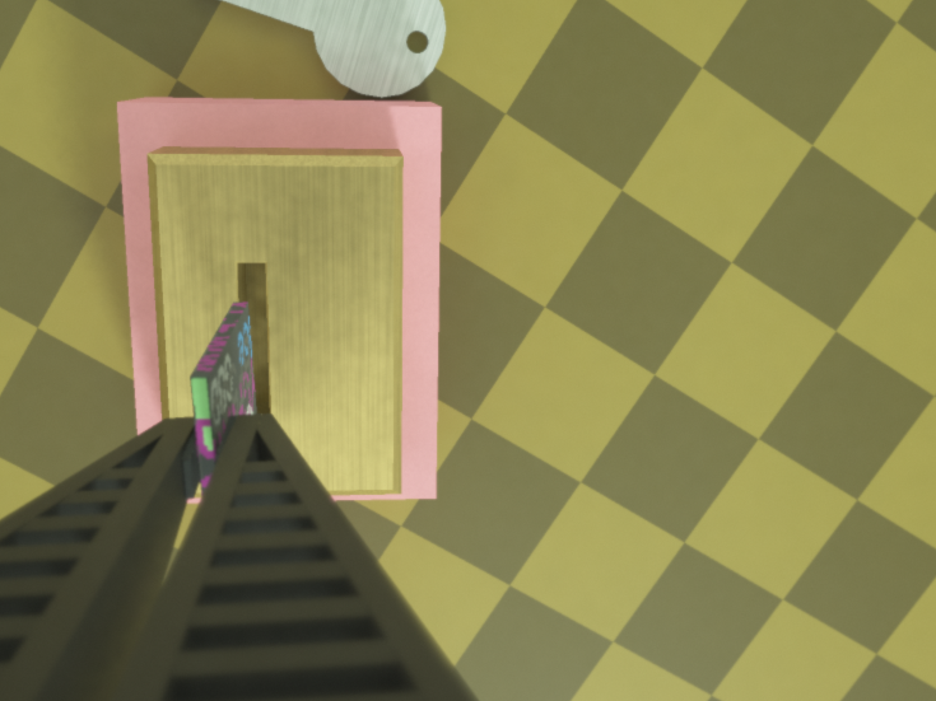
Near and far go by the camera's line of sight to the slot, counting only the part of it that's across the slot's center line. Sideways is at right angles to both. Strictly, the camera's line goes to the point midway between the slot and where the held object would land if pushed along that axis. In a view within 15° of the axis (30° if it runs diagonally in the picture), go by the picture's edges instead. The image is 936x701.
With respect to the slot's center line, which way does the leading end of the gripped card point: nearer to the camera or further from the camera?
nearer
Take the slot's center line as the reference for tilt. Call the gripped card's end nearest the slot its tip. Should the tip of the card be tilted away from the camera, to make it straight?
Yes
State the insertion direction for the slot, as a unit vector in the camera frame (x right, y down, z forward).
[-0.09, -0.27, 0.96]
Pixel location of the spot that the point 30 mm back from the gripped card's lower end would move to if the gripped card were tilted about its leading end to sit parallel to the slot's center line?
[224, 450]
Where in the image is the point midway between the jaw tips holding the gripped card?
[220, 433]
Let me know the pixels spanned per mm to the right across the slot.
6.6
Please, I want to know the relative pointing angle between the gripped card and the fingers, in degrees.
5°
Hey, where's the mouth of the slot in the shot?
[253, 346]
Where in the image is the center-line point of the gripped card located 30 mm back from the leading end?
[210, 465]
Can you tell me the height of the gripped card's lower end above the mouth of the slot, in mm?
10.6 mm
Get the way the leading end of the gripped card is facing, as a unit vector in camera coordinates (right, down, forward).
[-0.03, -0.33, 0.95]
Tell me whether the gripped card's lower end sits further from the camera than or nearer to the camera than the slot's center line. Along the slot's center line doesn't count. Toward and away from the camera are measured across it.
further
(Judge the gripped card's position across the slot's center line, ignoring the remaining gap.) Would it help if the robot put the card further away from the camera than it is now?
No
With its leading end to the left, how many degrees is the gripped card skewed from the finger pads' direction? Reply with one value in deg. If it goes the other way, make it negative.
-3
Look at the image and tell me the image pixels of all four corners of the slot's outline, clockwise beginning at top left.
[237, 263], [265, 263], [270, 426], [242, 426]
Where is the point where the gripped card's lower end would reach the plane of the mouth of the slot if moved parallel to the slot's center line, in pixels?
[253, 361]
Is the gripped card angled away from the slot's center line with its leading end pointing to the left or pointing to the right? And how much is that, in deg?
right, 2°
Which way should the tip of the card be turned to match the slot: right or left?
Left
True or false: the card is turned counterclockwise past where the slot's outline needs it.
True
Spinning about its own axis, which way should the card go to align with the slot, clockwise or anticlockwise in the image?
It should go clockwise.
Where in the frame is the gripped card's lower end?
[247, 380]
